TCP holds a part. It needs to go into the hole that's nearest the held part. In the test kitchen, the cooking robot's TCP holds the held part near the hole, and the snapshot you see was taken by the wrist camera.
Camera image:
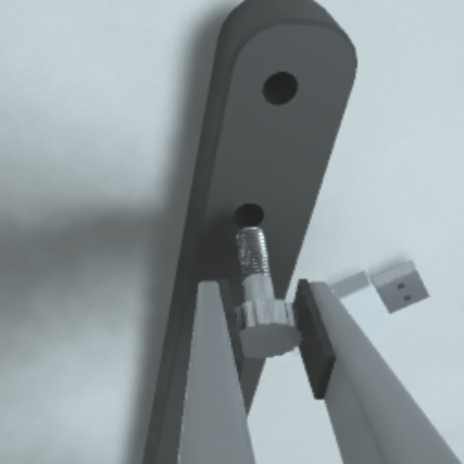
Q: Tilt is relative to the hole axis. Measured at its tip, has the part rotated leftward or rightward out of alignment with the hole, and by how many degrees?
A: Rightward, 6°
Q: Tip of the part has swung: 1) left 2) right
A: 2
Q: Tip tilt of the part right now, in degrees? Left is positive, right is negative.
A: -6°
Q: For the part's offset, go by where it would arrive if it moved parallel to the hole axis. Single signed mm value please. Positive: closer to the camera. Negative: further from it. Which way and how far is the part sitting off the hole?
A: 1.2
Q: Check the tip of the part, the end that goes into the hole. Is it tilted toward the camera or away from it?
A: Toward the camera
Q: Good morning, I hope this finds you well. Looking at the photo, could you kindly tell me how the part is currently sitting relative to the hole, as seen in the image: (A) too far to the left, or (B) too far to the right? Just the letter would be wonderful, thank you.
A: A
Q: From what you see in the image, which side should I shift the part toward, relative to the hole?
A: The right
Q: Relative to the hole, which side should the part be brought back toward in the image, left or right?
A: Right
